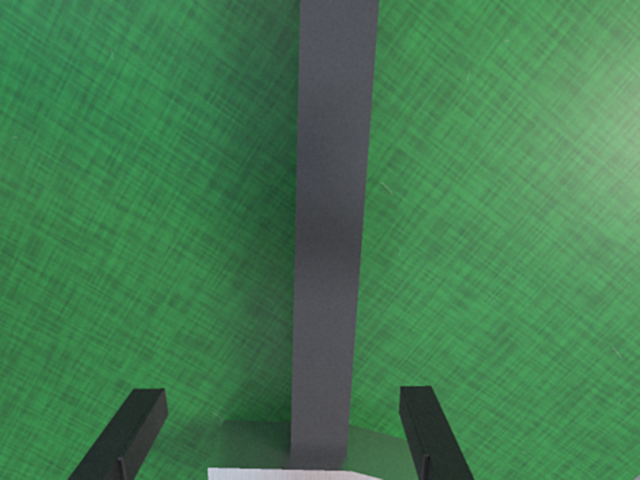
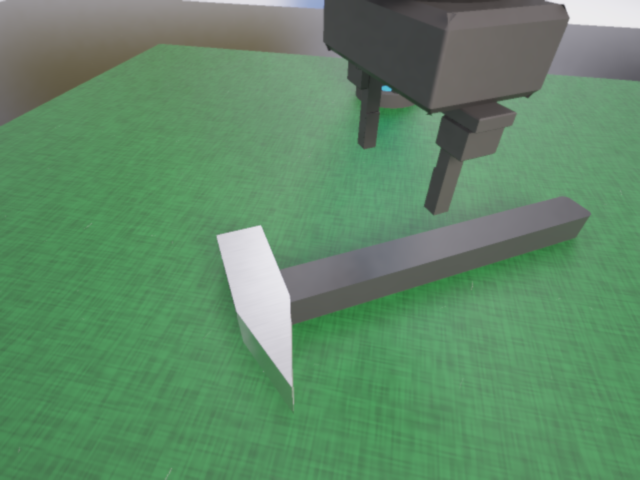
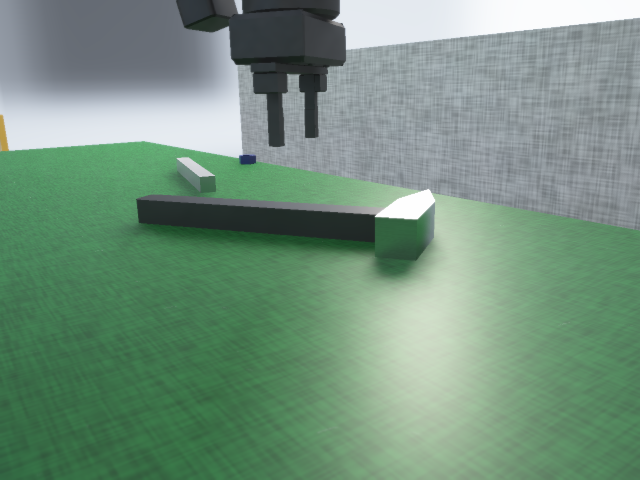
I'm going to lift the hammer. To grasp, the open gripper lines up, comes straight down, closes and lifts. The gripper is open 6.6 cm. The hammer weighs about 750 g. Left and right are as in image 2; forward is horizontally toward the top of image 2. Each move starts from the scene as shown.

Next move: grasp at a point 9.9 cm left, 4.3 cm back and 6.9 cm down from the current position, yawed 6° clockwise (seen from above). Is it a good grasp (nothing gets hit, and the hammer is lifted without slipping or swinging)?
No.

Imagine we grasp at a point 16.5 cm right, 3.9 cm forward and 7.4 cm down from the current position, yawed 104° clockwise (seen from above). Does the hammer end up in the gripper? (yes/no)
no
